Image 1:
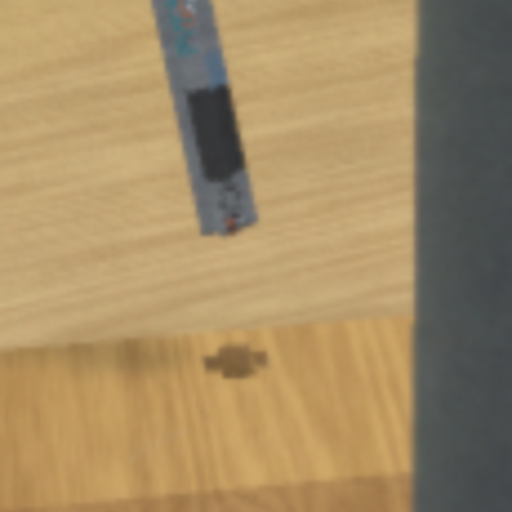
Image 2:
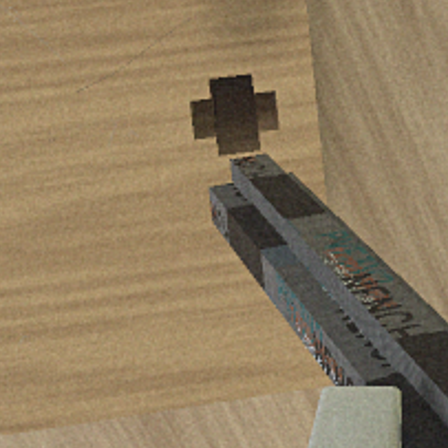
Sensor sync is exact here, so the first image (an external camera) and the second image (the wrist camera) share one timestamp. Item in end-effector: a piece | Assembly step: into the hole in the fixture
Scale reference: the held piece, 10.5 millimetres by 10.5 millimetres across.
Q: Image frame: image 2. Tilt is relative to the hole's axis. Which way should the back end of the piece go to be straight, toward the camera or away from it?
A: Away from the camera, by 10°.
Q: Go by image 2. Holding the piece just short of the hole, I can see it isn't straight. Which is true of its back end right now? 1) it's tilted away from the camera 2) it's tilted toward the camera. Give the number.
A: 2
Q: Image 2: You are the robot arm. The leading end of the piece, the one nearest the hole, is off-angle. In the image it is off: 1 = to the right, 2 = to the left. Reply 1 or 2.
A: 2
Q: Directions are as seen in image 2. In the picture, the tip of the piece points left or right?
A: left
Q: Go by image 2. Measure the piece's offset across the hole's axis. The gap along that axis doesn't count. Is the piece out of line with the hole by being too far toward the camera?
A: Yes
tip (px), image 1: (230, 228)
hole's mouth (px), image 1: (236, 361)
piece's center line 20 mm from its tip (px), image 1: (207, 123)
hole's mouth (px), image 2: (234, 115)
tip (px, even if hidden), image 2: (251, 195)
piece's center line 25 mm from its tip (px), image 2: (304, 255)
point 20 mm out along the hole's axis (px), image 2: (240, 178)
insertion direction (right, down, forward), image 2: [-0.19, -0.38, 0.91]
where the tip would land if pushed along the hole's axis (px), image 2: (242, 109)
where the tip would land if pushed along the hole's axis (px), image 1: (231, 358)
